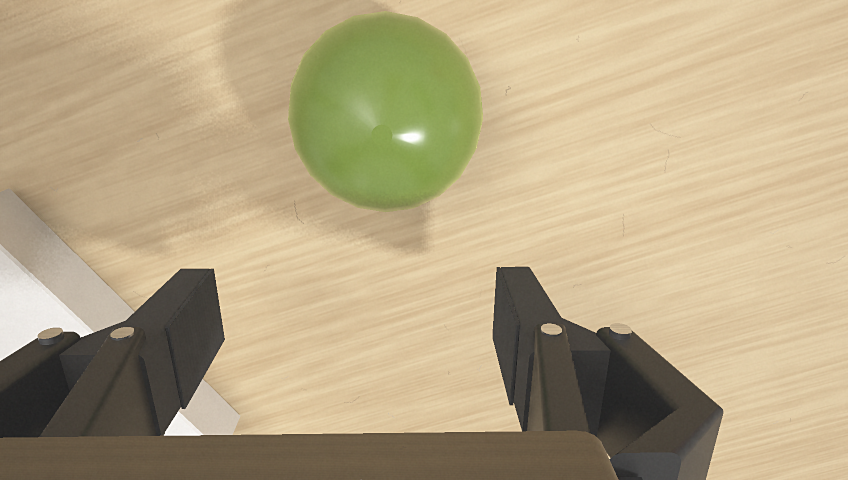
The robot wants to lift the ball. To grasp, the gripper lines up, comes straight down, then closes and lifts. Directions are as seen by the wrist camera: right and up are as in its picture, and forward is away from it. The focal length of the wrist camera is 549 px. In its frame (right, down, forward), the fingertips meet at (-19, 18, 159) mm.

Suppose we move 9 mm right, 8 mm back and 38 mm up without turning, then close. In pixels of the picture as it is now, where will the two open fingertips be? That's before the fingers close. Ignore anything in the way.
(239, 167) and (529, 167)

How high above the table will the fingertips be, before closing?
33 mm

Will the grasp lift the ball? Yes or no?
Yes

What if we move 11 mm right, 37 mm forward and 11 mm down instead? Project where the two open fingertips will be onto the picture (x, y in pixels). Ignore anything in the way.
(290, 324) and (512, 322)

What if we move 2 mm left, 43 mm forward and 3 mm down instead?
(258, 300) and (474, 298)

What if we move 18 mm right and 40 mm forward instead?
(311, 291) and (530, 290)

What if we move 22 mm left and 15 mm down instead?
(144, 358) and (419, 356)

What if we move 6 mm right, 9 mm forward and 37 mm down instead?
(249, 423) and (508, 420)
